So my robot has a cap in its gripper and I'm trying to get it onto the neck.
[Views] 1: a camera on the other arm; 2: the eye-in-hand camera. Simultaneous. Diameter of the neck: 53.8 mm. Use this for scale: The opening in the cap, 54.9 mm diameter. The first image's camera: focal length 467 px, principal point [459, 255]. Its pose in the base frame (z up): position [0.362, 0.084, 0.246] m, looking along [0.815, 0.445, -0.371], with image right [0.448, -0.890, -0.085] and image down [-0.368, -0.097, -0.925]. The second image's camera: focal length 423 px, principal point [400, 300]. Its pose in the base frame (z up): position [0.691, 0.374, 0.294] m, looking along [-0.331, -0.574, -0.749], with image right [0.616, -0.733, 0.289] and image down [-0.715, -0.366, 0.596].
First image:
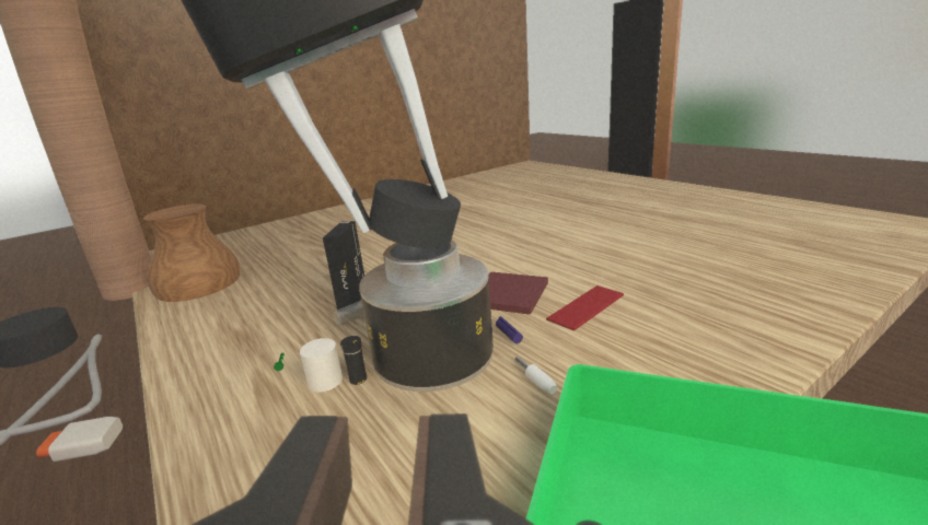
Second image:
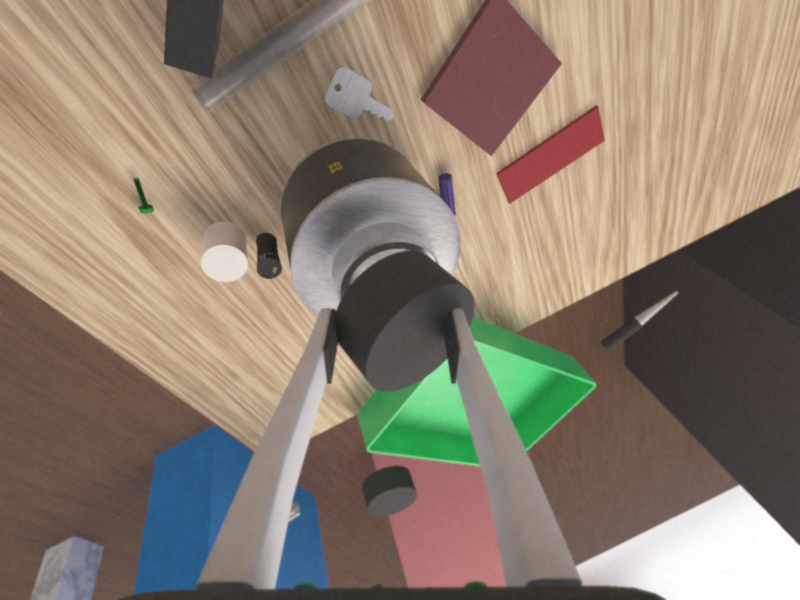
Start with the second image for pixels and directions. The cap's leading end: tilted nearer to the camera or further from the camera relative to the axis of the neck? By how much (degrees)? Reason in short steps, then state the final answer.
Leading end at [388, 304]
20 mm back along its center line: [413, 330]
If it were straight, that would be at [400, 332]
The difference has a component of 5.8 px further from the camera
At about 1.58 px/mm, that's 5.8 / 1.58 = 3.7 mm
Its rear end leans asin(3.7 / 20) = 11° that way, so its leading end points nearer to the camera
Answer: Nearer, 11°
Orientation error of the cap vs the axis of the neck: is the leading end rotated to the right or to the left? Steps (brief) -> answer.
Leading end at [388, 304]
20 mm back along its center line: [413, 330]
If it were straight, that would be at [400, 332]
The difference has a component of 12.6 px to the right
At about 2.27 px/mm, that's 12.6 / 2.27 = 5.6 mm
Its rear end leans asin(5.6 / 20) = 16° that way, so its leading end points to the left
Answer: Left
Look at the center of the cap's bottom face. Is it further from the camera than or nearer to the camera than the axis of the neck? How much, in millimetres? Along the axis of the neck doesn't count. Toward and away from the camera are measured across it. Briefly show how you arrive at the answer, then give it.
The second image: leading end at [388, 304], neck at [391, 286]
The first image: leading end at [410, 230], neck at [420, 248]
Let g be the gap along the axis, d the offset away from the second image's camera, and s the offset to the right in the second image
s ≈ -4.8 mm
In the second image it looks 7.0 mm out along the axis: 0.63 g + 0.77 d + 0.01 s = 7.0
In the first image it looks 13.6 mm out along the axis: 0.94 g - 0.32 d + 0.15 s = 13.6
Solving: g = 14.4 mm, d = -2.6 mm
Answer: Nearer, 2.6 mm
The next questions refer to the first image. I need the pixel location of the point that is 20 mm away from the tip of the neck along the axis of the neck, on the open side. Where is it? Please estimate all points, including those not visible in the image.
[417, 221]
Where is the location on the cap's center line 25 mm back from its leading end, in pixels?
[418, 196]
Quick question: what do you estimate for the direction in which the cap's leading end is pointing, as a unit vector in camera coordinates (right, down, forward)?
[-0.25, 0.89, 0.37]
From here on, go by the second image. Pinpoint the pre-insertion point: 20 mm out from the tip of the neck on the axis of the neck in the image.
[402, 311]
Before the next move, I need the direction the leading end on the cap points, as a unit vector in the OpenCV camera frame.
[-0.58, -0.57, 0.58]
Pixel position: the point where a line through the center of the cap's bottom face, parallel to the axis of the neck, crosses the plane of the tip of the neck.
[380, 287]
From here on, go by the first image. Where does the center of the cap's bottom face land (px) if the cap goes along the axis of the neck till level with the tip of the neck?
[412, 249]
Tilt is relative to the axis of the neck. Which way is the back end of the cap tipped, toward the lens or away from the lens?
Toward the lens
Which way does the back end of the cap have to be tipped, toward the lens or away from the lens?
Away from the lens
